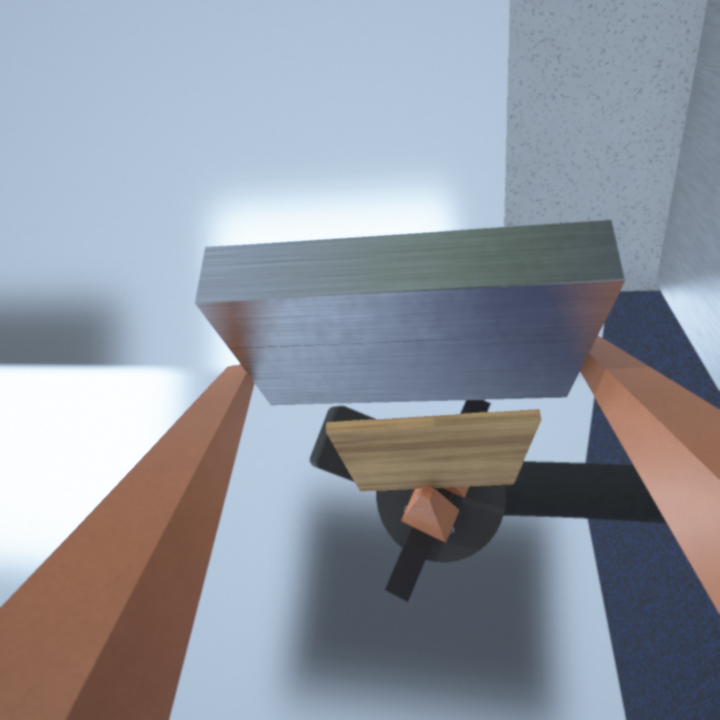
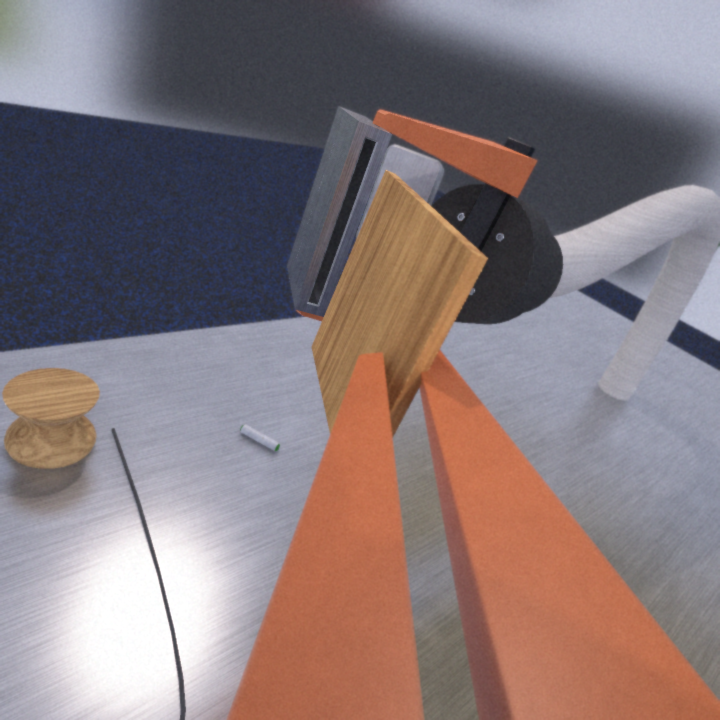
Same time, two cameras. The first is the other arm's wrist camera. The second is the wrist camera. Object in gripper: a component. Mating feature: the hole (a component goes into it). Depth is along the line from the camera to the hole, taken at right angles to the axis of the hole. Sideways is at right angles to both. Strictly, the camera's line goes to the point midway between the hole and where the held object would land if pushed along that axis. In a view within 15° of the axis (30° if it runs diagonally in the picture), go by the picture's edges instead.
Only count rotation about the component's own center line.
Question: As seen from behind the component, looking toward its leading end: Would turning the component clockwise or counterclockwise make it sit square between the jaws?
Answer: Counterclockwise
